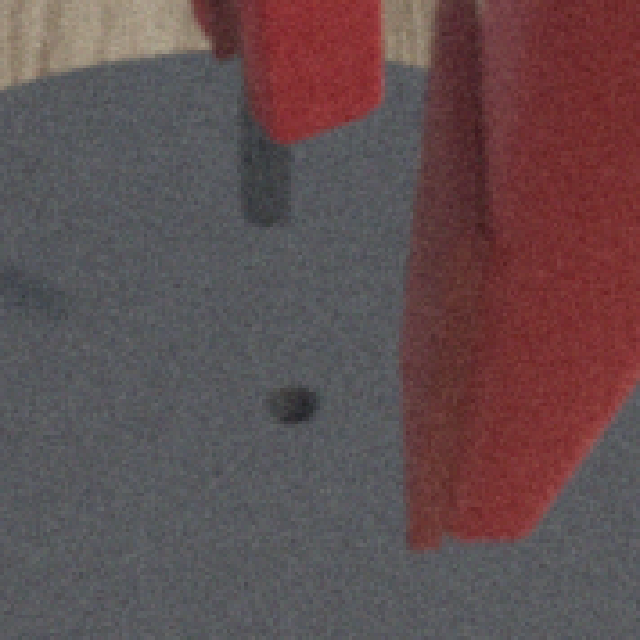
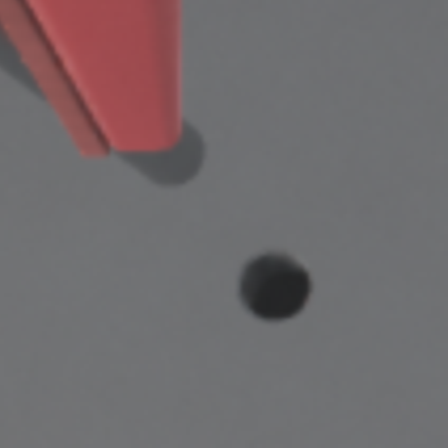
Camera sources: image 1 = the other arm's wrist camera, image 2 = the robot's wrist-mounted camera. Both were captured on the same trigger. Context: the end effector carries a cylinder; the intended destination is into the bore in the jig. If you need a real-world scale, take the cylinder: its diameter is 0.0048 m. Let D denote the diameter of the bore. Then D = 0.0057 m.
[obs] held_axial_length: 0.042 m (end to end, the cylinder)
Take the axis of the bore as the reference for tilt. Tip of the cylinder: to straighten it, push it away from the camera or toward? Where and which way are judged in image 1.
Toward

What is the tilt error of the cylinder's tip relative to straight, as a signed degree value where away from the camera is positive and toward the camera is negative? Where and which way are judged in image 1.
+11.9°

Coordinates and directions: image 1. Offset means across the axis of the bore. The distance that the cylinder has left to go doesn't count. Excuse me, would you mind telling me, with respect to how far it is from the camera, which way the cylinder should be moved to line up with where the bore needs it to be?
Farther from the camera

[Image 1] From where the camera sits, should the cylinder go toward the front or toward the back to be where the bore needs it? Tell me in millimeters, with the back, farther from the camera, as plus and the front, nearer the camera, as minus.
+4.4 mm

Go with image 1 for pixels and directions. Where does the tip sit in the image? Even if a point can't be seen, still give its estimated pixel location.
[265, 212]

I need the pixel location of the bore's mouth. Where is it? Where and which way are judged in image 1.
[291, 403]

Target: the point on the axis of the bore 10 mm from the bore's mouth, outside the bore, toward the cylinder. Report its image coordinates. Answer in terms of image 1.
[290, 329]

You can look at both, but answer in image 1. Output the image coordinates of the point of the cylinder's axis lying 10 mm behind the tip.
[265, 141]

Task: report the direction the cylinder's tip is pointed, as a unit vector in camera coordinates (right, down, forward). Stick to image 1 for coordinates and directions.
[-0.01, 0.41, 0.91]

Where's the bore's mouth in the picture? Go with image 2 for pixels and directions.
[275, 285]

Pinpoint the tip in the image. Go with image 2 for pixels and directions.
[175, 156]

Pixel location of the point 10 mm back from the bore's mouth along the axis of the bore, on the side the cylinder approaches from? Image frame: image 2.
[259, 261]

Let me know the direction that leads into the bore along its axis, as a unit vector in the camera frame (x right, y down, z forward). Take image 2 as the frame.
[-0.01, 0.11, 0.99]

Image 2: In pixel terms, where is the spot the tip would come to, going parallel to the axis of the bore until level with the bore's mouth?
[234, 242]

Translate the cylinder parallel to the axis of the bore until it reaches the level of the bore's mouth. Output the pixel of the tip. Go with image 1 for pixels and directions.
[270, 433]
